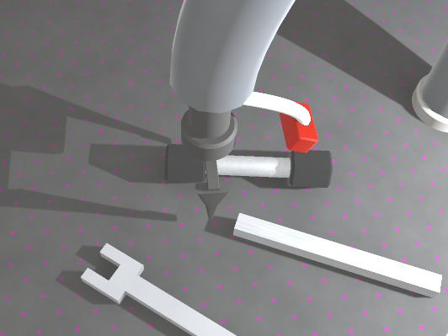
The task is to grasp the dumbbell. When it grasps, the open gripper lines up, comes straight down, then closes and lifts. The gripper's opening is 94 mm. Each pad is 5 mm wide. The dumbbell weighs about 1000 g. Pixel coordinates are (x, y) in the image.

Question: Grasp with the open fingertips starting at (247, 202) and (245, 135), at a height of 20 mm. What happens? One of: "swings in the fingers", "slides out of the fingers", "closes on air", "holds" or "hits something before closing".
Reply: holds
